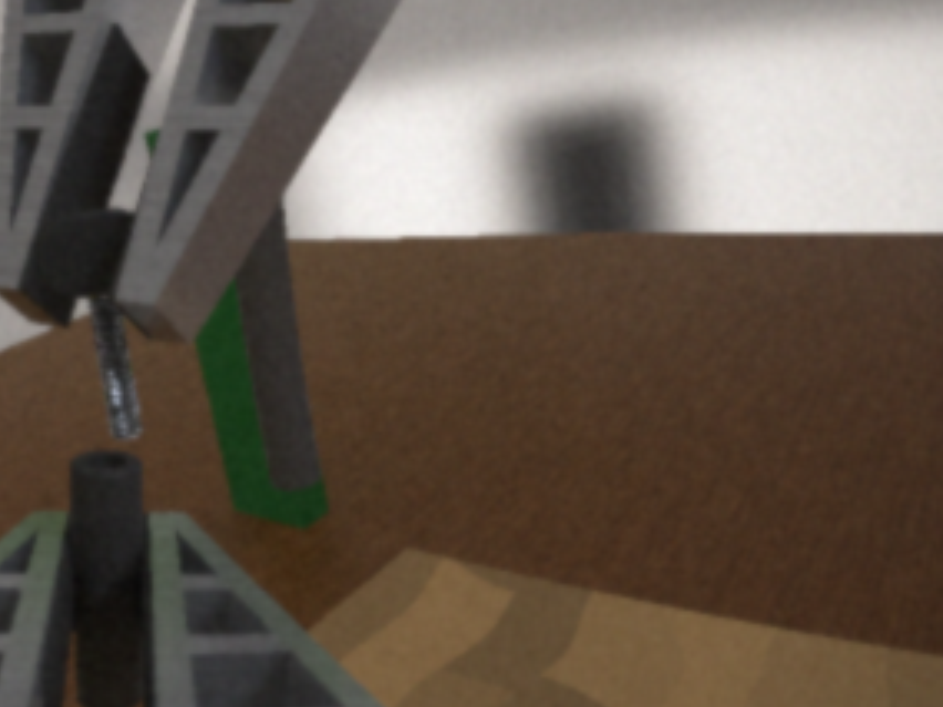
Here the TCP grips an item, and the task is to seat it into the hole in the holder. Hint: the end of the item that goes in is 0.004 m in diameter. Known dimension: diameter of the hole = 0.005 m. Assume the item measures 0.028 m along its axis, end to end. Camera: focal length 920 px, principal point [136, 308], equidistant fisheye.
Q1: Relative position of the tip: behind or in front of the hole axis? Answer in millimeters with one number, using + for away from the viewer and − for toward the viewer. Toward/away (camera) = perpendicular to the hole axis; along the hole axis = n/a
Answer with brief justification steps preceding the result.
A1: Tip at [126, 433], hole at [105, 461]
Gap along the axis ≈ 1.8 mm
Pushed straight in, it lands at [126, 447]
Its miss has a component of 13.3 px away from the viewer
Scale that way ≈ 2.85 px/mm
Offset = 13.3 / 2.85 = 4.7 mm
Answer: 4.7

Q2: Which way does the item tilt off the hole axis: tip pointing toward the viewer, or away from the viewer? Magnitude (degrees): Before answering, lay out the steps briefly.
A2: If it were straight, the item would be seen about 71° from end-on
It's seen about 65° from end-on
Its rear end leans 71 - 65 = 6° toward the viewer, so its tip points away from the viewer
Answer: 6 degrees away

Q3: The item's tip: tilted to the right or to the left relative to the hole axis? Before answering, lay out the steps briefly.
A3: Tip at [126, 433]
20 mm back along its center line: [100, 279]
If it were straight, that would be at [126, 273]
The difference has a component of 26.0 px to the left
At about 8.53 px/mm, that's 26.0 / 8.53 = 3.0 mm
Its rear end leans asin(3.0 / 20) = 9° that way, so its tip points to the right
Answer: Right

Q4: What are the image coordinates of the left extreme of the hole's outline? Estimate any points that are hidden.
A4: [84, 461]

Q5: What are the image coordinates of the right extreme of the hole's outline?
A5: [126, 461]

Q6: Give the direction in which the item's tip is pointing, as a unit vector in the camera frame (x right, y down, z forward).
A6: [0.15, 0.94, 0.31]

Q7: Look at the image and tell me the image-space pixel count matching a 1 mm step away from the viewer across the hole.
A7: 3.0

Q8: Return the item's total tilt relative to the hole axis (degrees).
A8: 11
